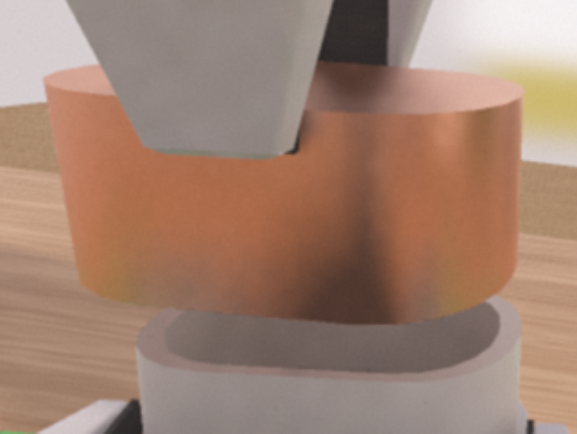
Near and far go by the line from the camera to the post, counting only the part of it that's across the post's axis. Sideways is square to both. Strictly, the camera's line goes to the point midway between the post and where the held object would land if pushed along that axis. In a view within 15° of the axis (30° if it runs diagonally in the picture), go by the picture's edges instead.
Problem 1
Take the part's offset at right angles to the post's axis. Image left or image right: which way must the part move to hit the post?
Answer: Image right
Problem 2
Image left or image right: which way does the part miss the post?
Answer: Image left
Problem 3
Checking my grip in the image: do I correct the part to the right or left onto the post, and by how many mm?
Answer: Right, 4 mm
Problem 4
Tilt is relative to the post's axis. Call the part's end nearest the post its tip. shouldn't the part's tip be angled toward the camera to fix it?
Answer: yes
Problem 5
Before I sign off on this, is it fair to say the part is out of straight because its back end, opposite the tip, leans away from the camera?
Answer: No
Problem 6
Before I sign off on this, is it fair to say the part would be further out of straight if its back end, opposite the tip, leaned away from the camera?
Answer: No
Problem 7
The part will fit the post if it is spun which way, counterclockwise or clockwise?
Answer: counterclockwise
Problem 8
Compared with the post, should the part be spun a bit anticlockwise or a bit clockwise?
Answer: anticlockwise
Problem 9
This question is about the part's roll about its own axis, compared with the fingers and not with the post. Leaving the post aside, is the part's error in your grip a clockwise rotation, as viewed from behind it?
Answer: Yes
